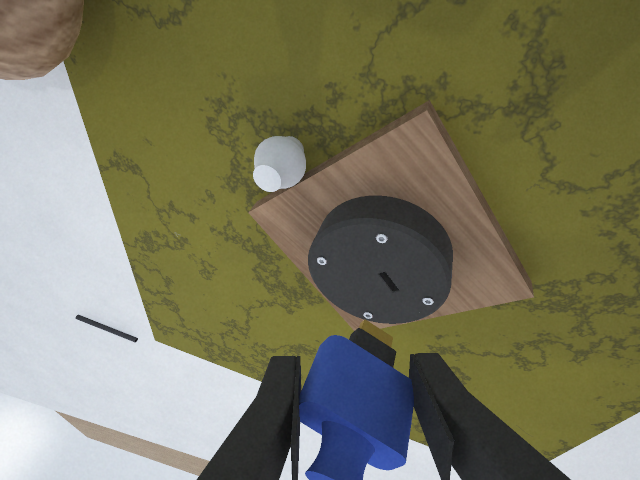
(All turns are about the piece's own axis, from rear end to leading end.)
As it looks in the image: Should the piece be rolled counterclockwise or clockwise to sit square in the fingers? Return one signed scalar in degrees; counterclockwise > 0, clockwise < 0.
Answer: 28
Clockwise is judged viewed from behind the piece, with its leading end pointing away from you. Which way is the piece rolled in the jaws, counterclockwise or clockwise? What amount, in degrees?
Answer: 28° clockwise
